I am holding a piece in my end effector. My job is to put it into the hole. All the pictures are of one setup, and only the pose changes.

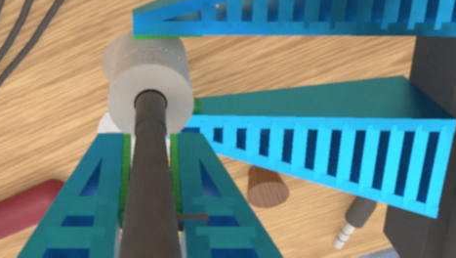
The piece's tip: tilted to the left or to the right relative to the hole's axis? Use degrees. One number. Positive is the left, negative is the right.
0

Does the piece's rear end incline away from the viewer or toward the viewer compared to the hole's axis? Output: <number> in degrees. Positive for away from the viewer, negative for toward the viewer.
0

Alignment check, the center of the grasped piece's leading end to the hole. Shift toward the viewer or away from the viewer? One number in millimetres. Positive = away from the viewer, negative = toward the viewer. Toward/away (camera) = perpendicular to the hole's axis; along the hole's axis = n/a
0.0

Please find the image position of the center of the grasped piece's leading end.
(150, 104)

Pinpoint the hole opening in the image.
(150, 103)

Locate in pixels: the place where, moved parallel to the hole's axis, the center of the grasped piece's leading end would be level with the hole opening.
(150, 103)

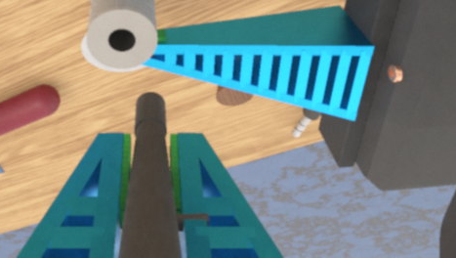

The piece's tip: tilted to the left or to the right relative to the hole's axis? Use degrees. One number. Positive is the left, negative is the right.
-2

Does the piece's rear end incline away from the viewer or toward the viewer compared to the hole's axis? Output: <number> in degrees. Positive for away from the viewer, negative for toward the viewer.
-12

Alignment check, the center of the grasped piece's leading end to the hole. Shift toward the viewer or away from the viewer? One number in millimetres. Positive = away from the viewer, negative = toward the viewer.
1.4

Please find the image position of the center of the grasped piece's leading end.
(150, 104)

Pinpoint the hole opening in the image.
(121, 40)

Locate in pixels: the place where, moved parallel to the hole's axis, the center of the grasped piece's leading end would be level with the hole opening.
(147, 35)

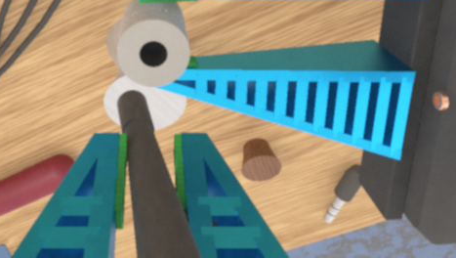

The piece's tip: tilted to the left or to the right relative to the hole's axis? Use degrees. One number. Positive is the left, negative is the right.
9

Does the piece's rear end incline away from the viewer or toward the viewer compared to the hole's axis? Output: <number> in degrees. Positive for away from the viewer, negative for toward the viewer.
2

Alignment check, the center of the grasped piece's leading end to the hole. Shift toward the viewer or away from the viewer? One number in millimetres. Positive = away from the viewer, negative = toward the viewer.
-1.6

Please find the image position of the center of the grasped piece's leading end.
(131, 102)

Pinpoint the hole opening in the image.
(153, 54)

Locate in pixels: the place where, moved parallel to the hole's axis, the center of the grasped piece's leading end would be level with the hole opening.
(134, 59)

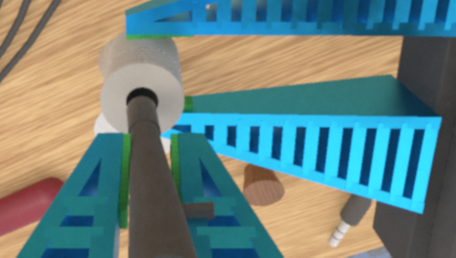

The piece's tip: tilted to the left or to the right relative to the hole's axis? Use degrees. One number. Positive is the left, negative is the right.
4

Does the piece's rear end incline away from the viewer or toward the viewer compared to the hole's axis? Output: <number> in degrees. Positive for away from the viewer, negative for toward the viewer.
-5

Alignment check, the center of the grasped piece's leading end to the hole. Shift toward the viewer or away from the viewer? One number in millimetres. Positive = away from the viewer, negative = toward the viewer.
0.0

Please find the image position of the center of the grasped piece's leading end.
(141, 109)

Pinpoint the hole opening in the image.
(142, 101)

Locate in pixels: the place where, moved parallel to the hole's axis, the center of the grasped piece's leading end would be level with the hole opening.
(141, 101)

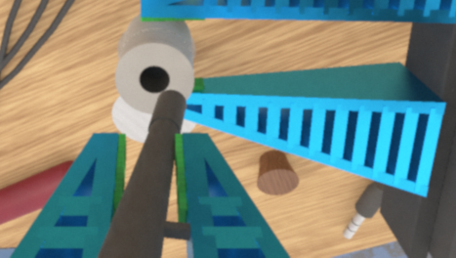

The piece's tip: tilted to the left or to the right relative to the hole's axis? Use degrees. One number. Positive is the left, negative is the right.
-7

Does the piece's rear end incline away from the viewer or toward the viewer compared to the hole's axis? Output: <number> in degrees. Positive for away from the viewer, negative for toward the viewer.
2

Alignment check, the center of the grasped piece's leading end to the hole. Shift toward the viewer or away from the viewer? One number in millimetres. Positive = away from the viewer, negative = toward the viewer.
0.5

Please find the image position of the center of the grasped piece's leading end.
(171, 102)

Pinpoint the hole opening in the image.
(154, 79)

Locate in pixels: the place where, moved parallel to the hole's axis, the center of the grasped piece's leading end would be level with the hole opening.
(172, 78)

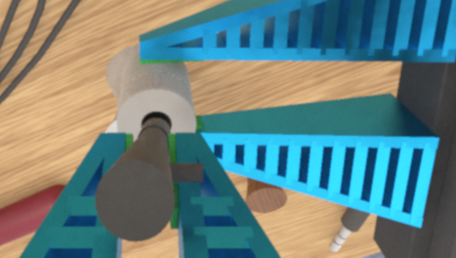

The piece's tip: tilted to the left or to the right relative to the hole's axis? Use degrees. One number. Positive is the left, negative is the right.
-3

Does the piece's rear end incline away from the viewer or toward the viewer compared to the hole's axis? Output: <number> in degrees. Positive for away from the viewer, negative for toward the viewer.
-23

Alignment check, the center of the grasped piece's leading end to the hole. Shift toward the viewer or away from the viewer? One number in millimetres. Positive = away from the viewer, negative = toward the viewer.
3.3

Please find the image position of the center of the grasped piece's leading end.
(156, 132)

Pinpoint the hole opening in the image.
(156, 124)

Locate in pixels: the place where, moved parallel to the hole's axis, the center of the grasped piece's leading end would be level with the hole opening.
(155, 112)

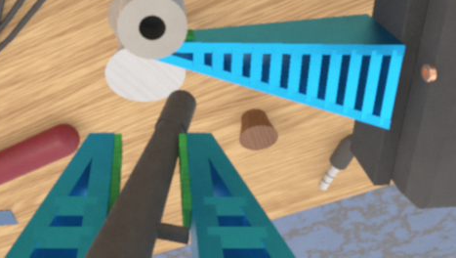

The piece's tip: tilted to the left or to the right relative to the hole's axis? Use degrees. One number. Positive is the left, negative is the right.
-15

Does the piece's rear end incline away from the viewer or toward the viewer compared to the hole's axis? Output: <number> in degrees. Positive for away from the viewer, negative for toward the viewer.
-1

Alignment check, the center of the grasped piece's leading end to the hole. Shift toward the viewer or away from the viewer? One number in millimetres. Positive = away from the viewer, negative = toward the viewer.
-4.4

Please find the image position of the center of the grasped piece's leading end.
(182, 102)

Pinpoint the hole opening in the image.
(152, 27)

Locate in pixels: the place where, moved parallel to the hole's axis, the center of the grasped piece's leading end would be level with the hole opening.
(176, 42)

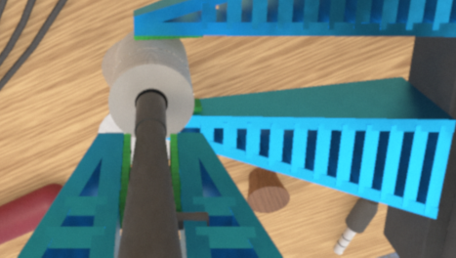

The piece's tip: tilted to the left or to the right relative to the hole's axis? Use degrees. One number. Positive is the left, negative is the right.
0

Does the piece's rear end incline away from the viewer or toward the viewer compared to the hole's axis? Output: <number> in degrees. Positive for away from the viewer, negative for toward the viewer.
0

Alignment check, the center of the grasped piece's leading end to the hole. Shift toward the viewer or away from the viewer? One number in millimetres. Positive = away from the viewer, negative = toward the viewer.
0.1

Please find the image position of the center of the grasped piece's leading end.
(150, 105)

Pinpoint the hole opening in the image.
(151, 103)

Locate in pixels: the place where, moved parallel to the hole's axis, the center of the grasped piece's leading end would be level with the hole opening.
(150, 103)
